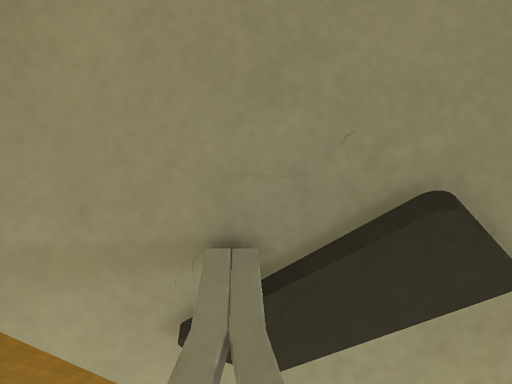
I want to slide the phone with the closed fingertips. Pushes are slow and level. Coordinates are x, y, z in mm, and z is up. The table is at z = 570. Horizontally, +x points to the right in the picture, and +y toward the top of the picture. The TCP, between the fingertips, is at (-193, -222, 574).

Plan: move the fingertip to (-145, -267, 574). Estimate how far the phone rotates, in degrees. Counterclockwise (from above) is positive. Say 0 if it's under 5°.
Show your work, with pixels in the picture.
The push goes from (232, 261) to (340, 315).
In the picture, it goes mostly right.
The center of mass is at (328, 309).
The push's line passes through the center of mass.
Pushing right, through the center of mass, slides it with almost no turn.
Answer: 0

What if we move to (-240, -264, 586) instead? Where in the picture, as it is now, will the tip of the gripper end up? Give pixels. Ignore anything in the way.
(127, 339)
